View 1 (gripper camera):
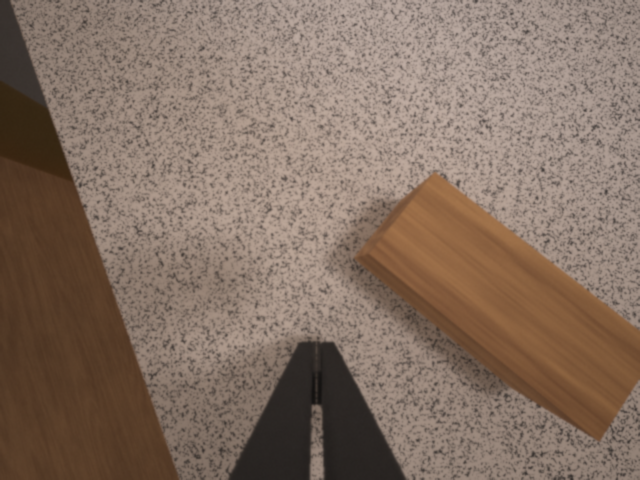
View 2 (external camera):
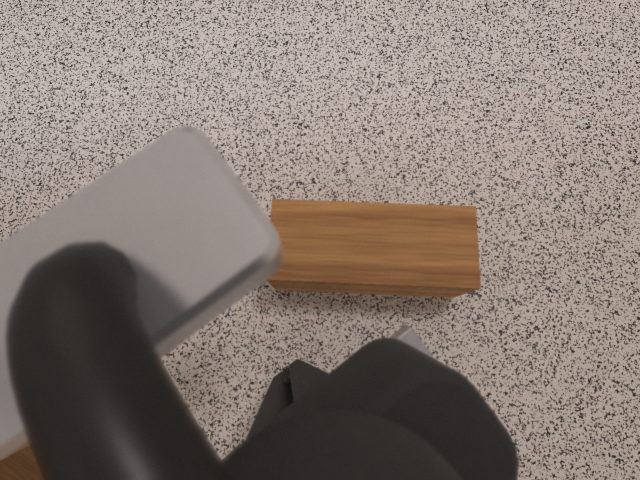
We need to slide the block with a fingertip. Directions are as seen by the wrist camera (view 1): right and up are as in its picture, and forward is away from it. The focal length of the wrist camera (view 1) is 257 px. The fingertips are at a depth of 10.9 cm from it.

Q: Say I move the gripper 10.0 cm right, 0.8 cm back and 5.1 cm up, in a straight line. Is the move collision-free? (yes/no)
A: no

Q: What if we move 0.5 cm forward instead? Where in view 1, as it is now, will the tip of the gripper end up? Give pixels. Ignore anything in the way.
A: (316, 350)
